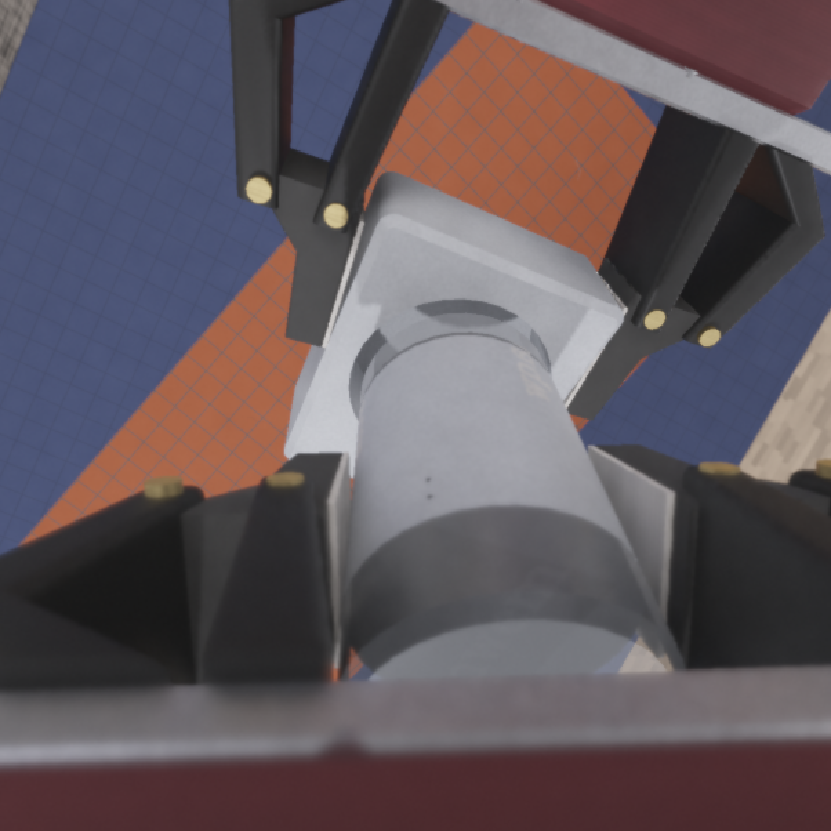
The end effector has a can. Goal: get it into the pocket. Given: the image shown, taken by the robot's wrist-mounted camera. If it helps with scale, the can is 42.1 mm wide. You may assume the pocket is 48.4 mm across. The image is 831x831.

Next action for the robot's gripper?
Swing the can's tail end 6.4° farther from the camera, pivoting on its leading end. Shift the can 0.36 cm farther from the camera. Then guide it straight in.
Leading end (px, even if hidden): (454, 397)
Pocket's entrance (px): (449, 390)
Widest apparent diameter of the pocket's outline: 203 px
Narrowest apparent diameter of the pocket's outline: 162 px
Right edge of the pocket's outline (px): (551, 373)
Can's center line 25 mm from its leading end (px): (465, 464)
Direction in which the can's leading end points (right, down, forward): [-0.01, -0.56, 0.83]
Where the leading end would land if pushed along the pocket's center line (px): (450, 377)
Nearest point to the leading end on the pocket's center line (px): (452, 409)
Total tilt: 6.4°
